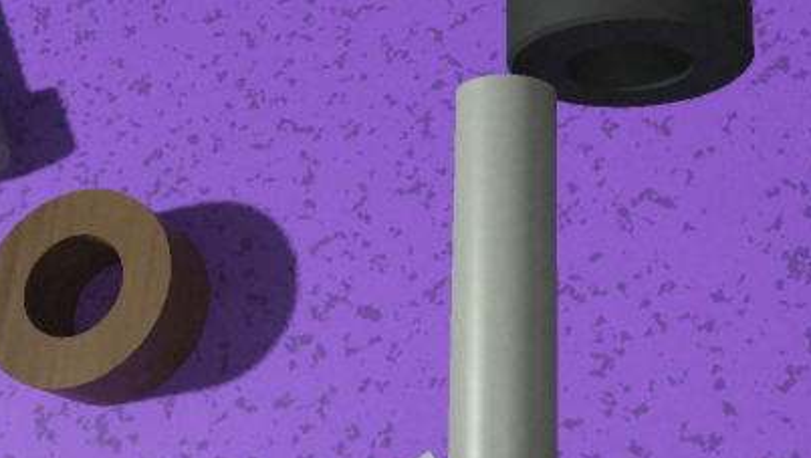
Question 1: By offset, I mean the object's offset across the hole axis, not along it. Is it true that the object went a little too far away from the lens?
No
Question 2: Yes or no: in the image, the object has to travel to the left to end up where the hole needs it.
No
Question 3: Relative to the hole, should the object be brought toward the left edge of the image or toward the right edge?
It should be brought toward the right edge.
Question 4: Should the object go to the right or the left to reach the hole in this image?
The right
